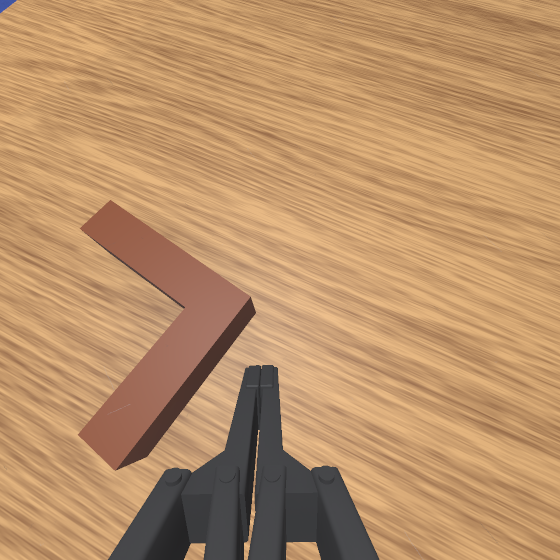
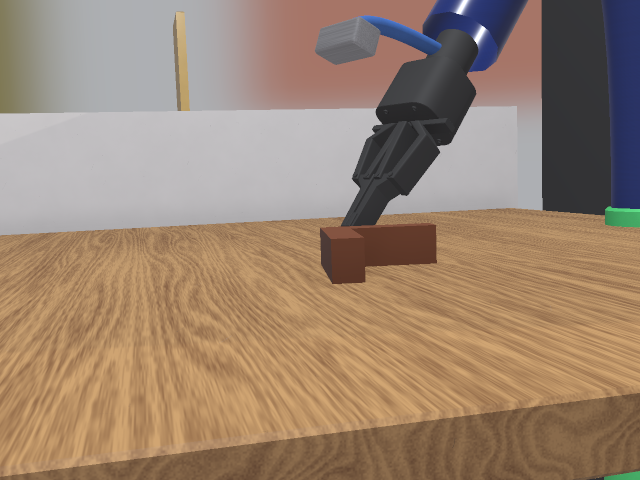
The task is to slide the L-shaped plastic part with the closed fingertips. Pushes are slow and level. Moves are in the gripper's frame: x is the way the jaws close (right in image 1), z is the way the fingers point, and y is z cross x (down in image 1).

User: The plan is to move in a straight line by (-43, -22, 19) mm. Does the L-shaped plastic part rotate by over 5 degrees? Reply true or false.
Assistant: false
